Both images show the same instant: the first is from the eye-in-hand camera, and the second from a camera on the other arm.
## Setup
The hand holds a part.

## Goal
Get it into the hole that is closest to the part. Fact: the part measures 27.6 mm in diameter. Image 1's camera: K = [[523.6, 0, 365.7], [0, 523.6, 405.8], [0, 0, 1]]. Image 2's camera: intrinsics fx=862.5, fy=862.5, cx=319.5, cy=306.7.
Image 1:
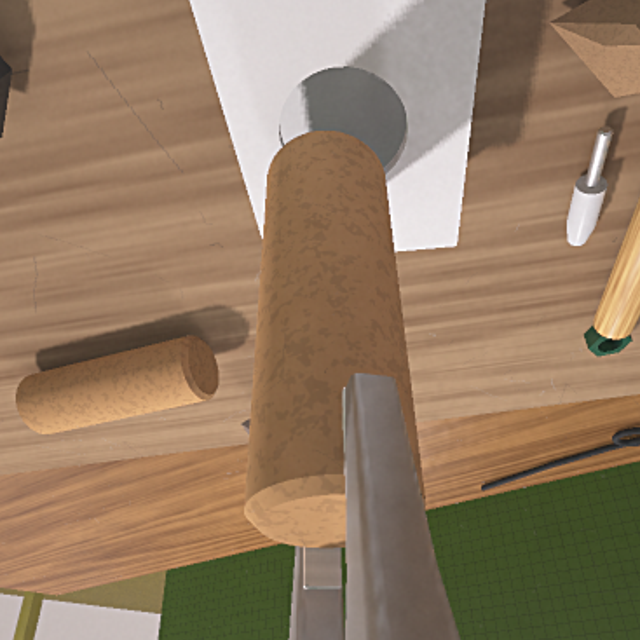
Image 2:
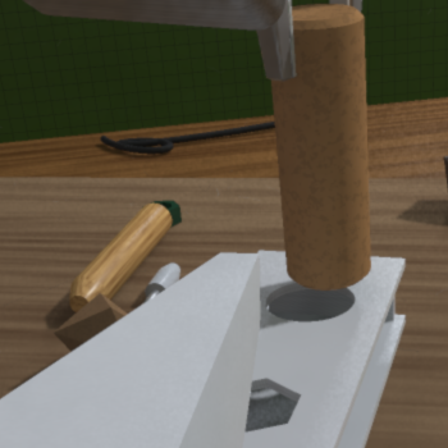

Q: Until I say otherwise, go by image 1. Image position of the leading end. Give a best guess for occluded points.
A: [326, 182]

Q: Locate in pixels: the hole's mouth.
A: [343, 134]

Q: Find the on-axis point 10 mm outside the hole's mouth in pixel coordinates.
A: [345, 162]

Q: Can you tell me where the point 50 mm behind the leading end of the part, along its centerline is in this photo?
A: [331, 352]

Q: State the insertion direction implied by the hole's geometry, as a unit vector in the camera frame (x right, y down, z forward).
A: [-0.06, -0.87, 0.50]

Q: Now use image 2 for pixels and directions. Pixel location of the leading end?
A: [329, 273]

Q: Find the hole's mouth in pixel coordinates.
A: [310, 300]

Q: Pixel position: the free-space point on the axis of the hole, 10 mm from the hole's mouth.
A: [308, 272]

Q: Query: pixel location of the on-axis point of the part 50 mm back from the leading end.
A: [320, 125]

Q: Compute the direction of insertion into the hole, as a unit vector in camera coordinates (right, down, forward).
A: [0.05, 0.89, 0.46]

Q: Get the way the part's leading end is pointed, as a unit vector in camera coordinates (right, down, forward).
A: [0.05, 0.87, 0.49]

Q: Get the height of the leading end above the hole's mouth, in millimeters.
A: 6.8 mm

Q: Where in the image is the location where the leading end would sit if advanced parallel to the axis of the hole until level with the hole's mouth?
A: [330, 291]

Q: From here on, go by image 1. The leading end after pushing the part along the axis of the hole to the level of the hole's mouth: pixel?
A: [326, 164]

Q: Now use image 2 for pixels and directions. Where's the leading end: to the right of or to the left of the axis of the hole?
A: Right

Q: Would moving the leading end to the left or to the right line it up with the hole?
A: Left

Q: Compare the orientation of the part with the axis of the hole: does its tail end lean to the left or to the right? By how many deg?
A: 0°

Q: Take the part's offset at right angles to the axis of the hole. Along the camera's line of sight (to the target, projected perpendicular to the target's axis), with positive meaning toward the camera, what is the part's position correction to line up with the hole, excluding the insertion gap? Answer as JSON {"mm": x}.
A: {"mm": 5.5}

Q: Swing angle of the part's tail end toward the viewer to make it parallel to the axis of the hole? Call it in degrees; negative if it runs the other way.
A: -2

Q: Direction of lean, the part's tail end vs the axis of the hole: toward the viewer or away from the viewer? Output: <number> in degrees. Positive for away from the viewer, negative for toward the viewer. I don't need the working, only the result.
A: -2
